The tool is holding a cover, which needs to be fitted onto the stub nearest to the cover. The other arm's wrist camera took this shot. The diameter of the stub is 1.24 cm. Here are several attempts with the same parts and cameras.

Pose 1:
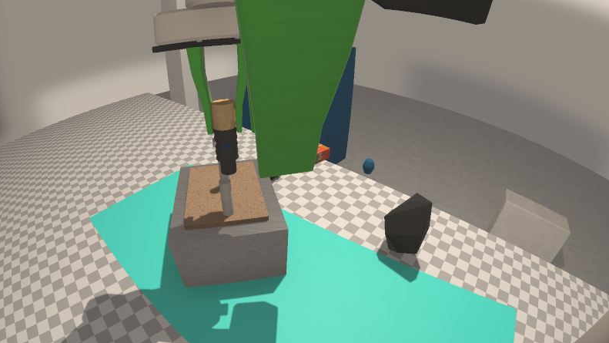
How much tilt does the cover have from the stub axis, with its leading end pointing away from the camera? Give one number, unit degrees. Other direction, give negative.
-2.1
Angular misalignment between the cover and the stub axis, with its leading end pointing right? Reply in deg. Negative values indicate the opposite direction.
-0.1
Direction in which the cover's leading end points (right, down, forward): [0.02, 0.88, 0.47]

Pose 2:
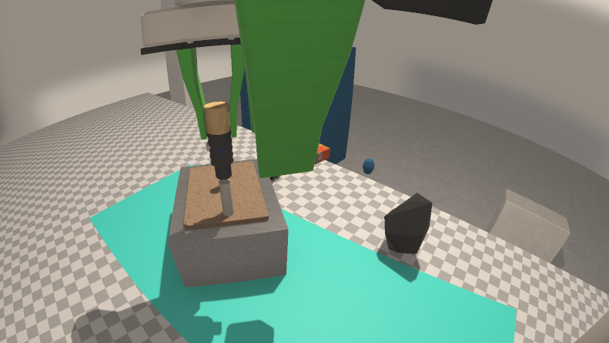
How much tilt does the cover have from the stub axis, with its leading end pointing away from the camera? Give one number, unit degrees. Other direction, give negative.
0.0
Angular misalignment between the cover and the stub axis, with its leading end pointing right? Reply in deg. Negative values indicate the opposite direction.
0.0
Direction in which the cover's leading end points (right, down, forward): [0.02, 0.86, 0.50]

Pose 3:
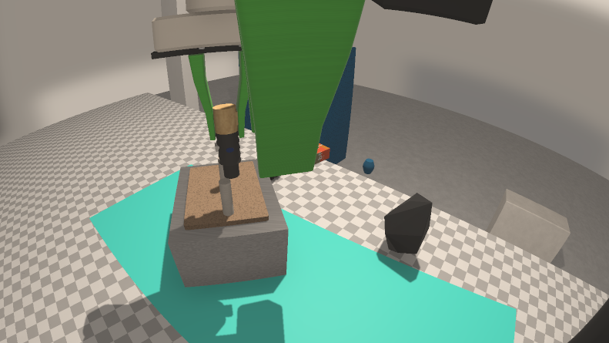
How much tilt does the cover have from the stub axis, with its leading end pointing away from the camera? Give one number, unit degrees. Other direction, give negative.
-3.4
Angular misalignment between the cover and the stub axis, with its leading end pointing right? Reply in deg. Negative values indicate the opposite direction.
1.1
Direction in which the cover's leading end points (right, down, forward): [0.05, 0.89, 0.46]

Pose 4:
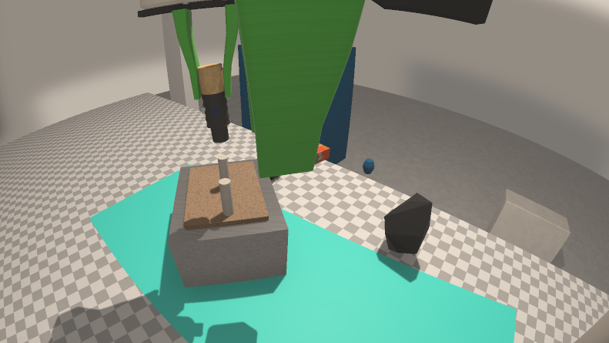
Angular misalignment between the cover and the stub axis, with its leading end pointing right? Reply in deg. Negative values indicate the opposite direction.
3.4
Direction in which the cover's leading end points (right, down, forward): [0.08, 0.86, 0.51]

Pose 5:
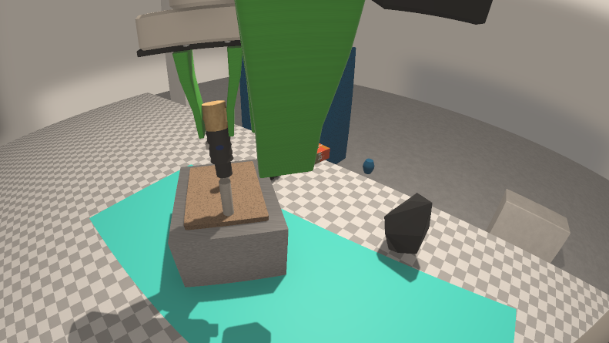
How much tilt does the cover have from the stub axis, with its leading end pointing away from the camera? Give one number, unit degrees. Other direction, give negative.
-6.4
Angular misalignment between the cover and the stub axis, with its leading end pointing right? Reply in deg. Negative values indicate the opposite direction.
2.8
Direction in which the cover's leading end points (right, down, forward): [0.09, 0.91, 0.41]

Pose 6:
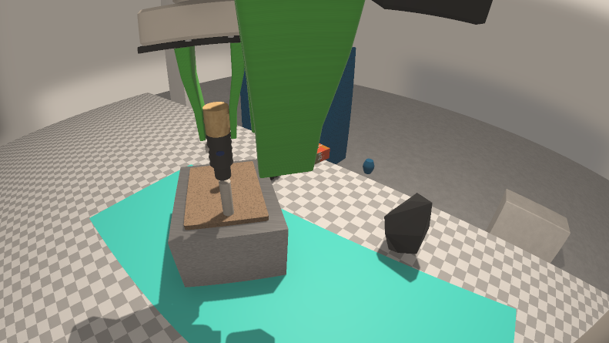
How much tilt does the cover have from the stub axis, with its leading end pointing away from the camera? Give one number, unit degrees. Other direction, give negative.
5.0
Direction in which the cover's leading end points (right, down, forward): [0.00, 0.82, 0.58]

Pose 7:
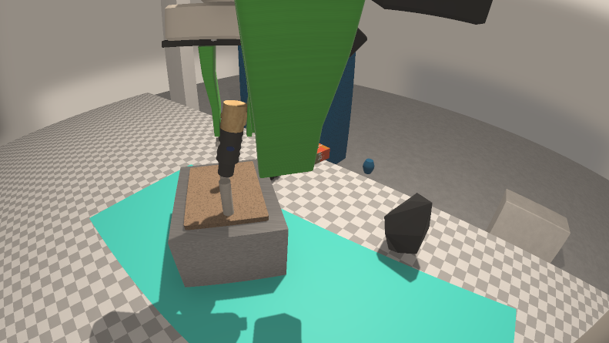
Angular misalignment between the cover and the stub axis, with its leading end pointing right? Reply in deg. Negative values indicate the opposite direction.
-12.2
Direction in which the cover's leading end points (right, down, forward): [-0.19, 0.87, 0.46]

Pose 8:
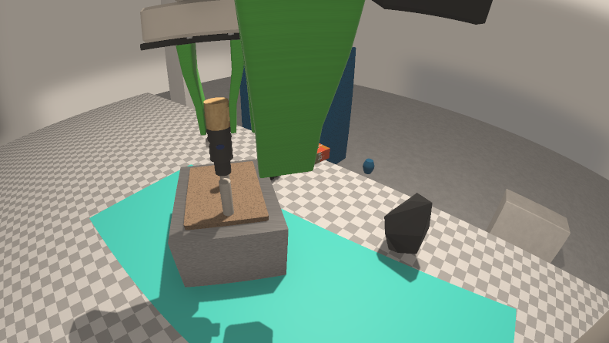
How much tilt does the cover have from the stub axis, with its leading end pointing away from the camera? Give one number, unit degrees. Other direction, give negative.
0.1
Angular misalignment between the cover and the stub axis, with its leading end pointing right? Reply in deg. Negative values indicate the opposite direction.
0.0
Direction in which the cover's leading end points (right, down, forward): [0.02, 0.86, 0.51]
